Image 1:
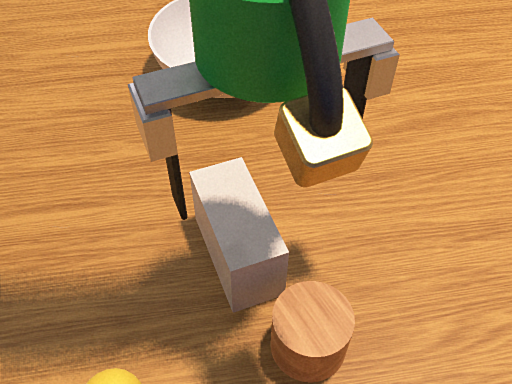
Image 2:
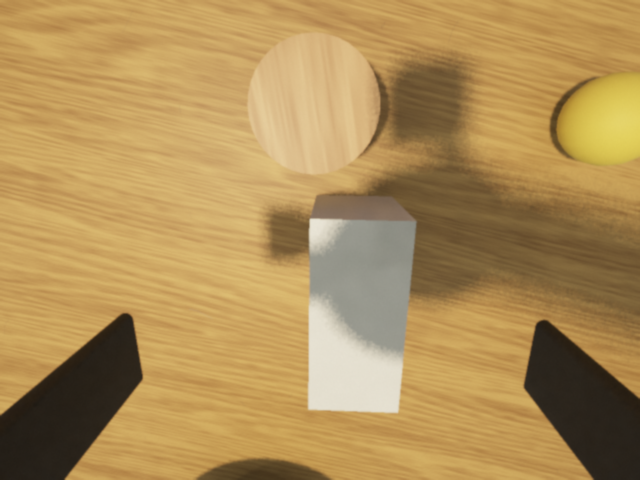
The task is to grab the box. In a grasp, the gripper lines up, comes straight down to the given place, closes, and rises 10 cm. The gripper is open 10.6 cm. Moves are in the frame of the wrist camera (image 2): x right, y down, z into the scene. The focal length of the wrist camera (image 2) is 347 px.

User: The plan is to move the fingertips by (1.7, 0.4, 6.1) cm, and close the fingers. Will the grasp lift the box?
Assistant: Yes
